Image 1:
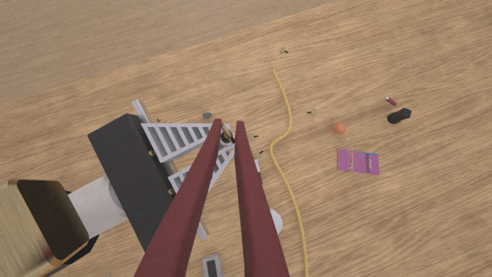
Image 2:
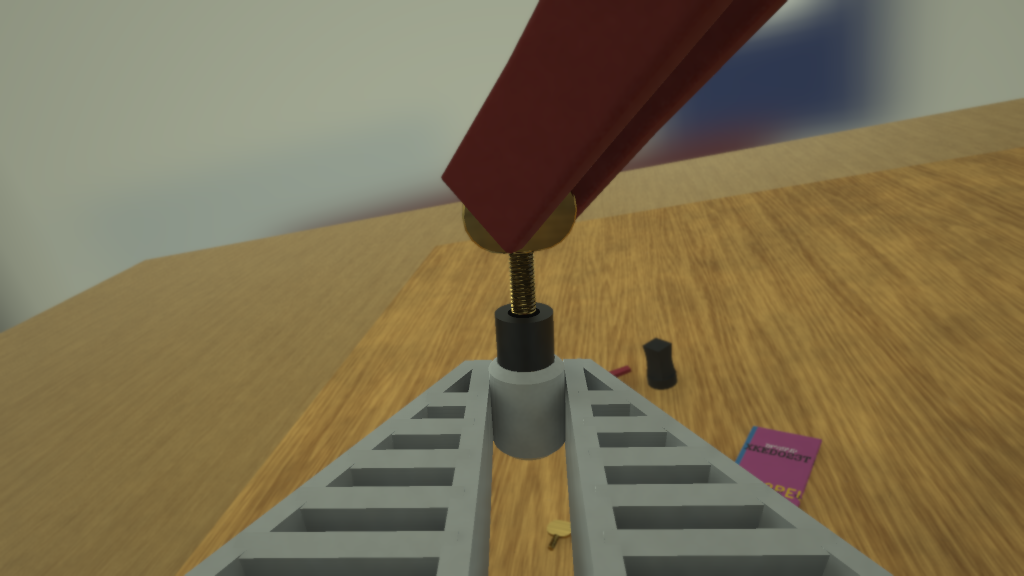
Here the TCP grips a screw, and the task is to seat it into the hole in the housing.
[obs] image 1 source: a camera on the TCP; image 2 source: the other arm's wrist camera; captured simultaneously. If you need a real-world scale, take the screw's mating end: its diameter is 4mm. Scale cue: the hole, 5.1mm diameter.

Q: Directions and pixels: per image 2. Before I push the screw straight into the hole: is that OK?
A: Yes. It's lined up and straight, so push it straight in.
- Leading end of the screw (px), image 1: (226, 136)
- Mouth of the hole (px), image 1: (226, 136)
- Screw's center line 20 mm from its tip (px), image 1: (227, 132)
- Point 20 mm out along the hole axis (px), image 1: (227, 132)
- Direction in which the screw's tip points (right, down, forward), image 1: [-0.11, 0.12, 0.99]
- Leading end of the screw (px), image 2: (523, 311)
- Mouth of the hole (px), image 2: (523, 312)
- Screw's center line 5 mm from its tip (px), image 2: (522, 280)
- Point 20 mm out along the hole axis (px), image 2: (517, 184)
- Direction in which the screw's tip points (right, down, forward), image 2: [0.05, 0.94, 0.33]
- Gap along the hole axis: 0.2 mm
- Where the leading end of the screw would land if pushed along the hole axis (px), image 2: (523, 312)
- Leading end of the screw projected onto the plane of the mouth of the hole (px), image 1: (226, 136)
